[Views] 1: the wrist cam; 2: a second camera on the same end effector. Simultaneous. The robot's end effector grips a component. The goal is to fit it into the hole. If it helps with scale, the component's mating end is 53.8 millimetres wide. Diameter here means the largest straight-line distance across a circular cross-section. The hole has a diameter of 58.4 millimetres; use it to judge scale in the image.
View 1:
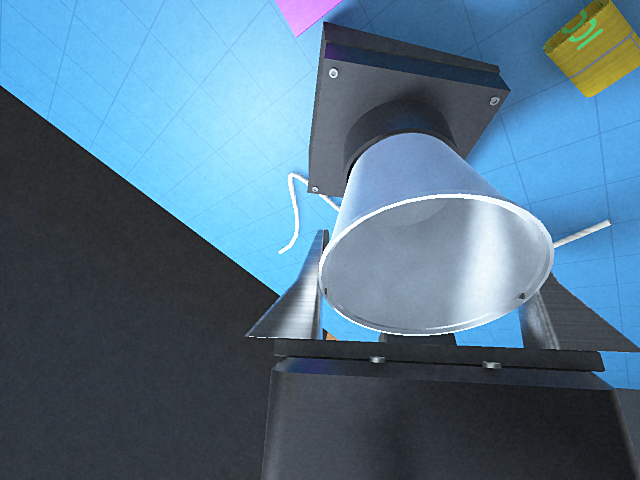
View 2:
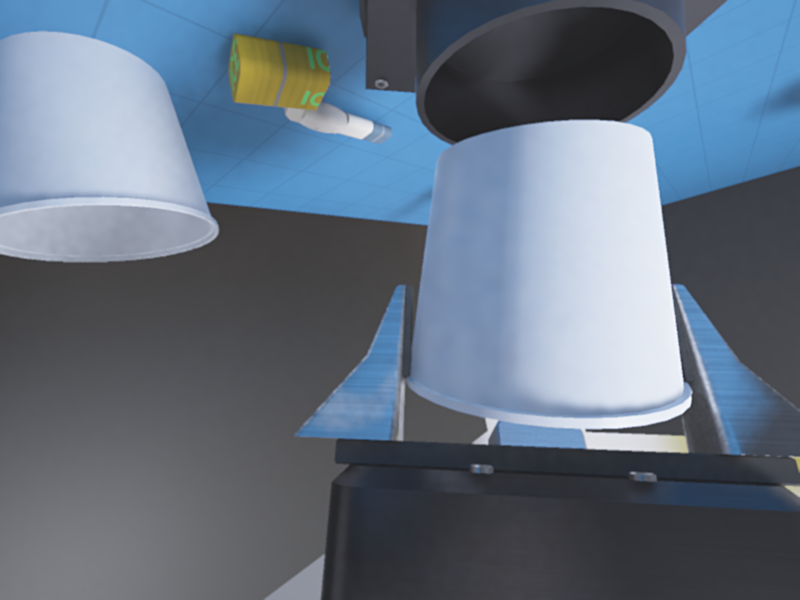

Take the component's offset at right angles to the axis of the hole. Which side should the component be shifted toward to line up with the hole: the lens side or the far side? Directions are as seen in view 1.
the far side
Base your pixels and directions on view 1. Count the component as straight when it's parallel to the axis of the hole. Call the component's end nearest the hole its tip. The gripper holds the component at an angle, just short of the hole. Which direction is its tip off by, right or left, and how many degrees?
Left, 2 degrees
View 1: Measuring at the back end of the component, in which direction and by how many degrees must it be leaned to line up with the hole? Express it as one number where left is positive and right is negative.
+2°
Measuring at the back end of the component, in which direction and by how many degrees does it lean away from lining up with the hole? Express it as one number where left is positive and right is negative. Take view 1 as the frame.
-2°
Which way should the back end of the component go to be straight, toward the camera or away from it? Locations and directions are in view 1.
Away from the camera, by 9°.
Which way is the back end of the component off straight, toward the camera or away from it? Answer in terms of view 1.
Toward the camera, by 9°.
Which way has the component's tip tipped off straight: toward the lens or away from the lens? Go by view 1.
Away from the lens, by 9°.
